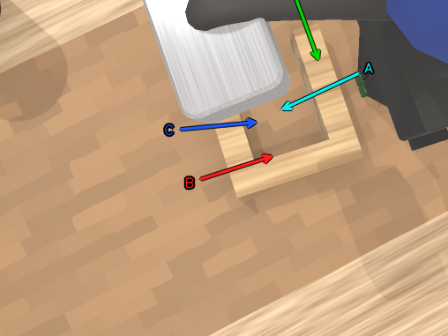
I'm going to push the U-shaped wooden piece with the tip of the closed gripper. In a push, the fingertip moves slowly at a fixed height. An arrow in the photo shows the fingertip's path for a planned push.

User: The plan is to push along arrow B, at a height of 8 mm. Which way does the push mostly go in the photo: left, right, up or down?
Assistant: right

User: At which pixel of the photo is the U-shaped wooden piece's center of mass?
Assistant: [281, 123]

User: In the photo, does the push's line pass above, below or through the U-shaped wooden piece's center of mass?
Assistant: Below it

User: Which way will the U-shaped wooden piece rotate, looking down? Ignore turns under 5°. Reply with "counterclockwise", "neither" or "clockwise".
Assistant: counterclockwise
